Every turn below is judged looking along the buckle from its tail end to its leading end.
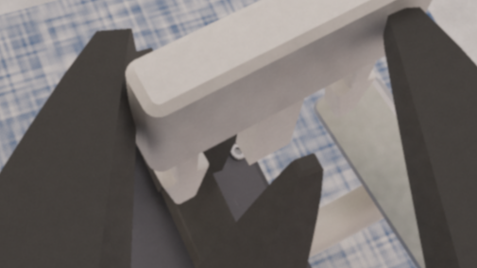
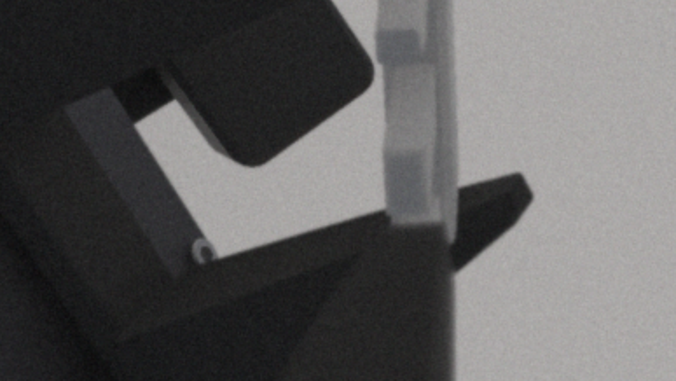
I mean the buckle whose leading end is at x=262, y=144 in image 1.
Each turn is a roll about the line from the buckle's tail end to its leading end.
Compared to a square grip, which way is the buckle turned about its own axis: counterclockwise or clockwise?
counterclockwise

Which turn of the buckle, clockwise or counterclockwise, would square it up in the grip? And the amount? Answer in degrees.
clockwise, 27°

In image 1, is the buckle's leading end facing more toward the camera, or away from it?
away
